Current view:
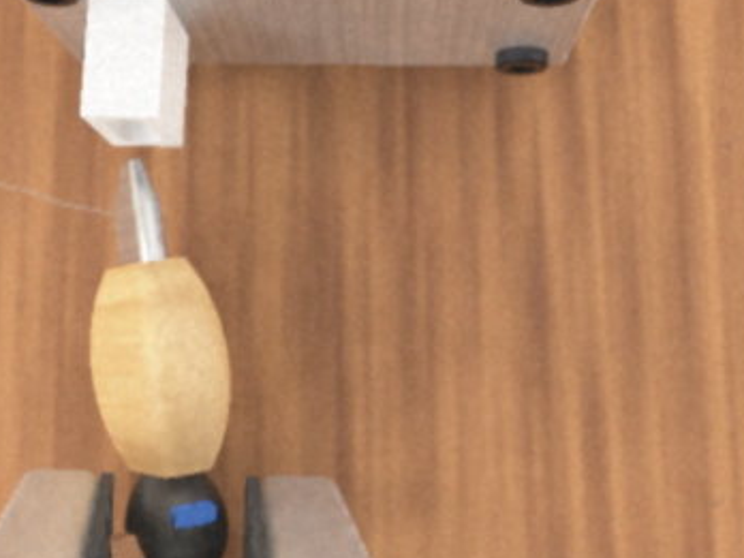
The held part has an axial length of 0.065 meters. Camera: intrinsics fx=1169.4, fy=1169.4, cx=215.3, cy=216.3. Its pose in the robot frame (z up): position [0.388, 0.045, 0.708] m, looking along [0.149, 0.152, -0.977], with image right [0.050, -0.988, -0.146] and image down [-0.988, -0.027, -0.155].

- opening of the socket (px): (134, 131)
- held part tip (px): (131, 162)
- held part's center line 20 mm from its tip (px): (152, 334)
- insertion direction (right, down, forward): [0.05, -0.99, 0.15]
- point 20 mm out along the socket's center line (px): (122, 315)
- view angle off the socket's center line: 78 deg
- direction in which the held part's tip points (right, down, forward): [-0.13, -0.99, 0.08]
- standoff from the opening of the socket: 2 mm
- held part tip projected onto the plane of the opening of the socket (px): (131, 147)
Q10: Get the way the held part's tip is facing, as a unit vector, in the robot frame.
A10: [0.98, 0.17, 0.10]
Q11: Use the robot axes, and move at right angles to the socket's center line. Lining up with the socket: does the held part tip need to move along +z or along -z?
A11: +z
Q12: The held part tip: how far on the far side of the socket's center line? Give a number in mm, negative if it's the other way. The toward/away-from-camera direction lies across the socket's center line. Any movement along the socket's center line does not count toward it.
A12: +9
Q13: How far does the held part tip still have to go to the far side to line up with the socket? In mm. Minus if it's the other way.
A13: -9
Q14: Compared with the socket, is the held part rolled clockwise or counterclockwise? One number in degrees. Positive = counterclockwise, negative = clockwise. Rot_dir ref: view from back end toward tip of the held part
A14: -32
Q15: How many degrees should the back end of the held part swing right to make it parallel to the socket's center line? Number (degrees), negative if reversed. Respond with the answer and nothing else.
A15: -11
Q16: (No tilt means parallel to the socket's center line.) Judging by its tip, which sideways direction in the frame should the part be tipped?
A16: Right
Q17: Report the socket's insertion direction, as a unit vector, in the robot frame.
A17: [1.00, 0.00, 0.00]
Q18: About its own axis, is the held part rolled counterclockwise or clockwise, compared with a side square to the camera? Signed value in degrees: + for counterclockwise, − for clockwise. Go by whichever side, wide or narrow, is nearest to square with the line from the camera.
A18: -21
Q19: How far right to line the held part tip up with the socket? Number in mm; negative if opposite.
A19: 0
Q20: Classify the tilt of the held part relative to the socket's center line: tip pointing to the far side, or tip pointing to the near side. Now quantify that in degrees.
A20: near side, 3 deg
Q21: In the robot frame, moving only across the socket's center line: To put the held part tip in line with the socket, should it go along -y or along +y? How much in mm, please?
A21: -y, 2 mm
